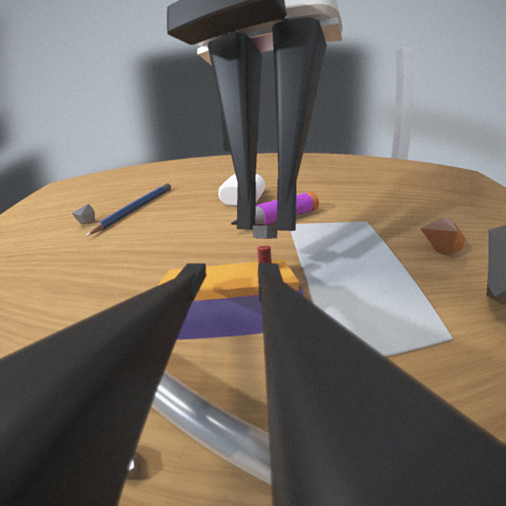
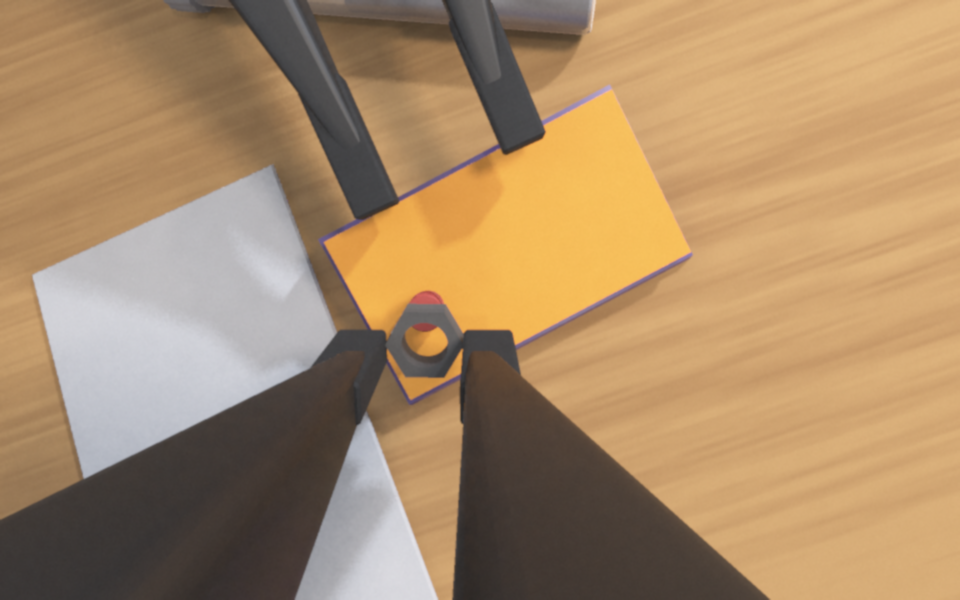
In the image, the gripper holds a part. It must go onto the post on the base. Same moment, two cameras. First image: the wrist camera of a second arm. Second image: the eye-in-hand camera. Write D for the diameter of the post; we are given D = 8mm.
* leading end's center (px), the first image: x=264, y=238
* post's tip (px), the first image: x=263, y=247
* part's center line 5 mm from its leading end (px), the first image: x=264, y=229
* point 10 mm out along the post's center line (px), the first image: x=262, y=229
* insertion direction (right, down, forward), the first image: [0.08, 0.97, 0.25]
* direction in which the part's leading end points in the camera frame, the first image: [-0.02, 0.99, 0.12]
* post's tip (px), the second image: x=424, y=313
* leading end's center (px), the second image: x=427, y=334
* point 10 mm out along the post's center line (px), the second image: x=422, y=318
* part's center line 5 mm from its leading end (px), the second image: x=425, y=342
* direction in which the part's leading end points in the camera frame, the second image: [0.00, -0.24, 0.97]
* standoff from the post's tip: 4.3 mm
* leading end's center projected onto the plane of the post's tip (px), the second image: x=428, y=332
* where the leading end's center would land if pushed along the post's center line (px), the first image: x=265, y=245

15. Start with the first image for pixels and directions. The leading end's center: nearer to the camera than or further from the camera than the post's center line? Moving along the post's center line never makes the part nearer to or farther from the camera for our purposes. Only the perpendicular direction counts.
further

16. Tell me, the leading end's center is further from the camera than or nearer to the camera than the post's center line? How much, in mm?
3.8 mm further

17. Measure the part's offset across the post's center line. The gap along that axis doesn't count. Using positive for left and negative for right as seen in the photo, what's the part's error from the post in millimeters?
-0.8 mm

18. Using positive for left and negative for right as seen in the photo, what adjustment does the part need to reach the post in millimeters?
+0.8 mm

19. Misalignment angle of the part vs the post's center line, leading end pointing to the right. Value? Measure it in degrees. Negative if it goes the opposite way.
-5

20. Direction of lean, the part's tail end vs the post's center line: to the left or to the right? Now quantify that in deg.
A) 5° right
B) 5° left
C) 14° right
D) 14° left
A

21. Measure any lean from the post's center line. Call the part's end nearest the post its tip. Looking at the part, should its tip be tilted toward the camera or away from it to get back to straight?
away

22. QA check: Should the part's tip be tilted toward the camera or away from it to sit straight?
The tip should be tilted 8° away from the camera.

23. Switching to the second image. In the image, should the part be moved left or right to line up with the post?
Left

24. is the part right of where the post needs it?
yes
